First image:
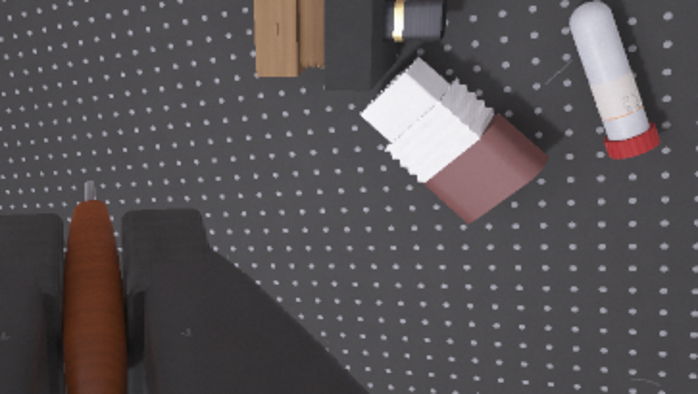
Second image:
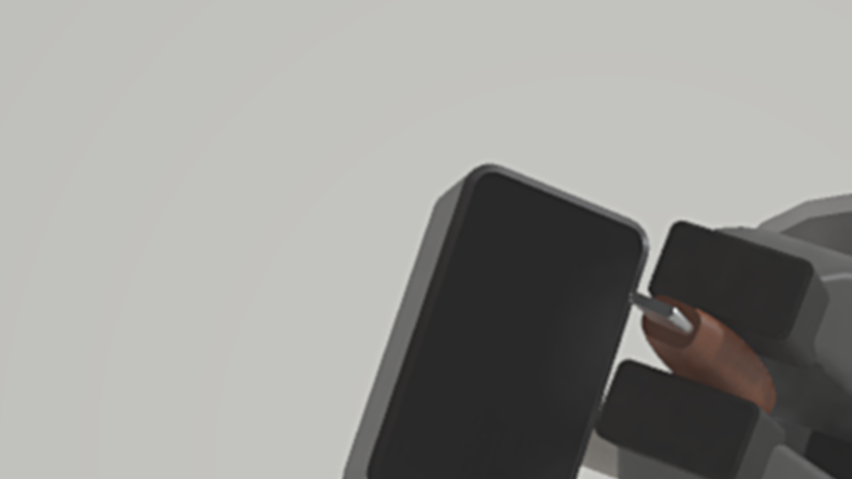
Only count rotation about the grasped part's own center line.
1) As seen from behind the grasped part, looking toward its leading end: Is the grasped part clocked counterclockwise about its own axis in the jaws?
Yes
